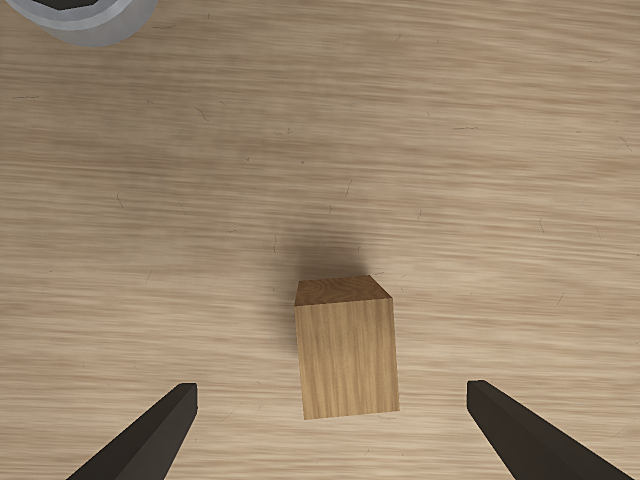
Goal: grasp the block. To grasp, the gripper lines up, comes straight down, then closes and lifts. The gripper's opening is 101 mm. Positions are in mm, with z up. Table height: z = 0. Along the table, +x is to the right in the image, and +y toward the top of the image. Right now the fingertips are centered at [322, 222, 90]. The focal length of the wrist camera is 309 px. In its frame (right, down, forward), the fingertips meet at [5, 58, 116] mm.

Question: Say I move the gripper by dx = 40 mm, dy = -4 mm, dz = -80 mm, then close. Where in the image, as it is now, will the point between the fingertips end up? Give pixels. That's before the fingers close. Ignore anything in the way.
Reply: [387, 327]

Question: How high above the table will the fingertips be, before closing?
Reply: 11 mm

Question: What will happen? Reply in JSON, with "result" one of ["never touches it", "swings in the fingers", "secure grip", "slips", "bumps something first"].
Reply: {"result": "bumps something first"}

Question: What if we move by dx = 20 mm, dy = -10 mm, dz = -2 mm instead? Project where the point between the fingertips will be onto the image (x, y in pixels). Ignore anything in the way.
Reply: [386, 416]

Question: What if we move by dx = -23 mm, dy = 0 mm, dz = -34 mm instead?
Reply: [282, 355]
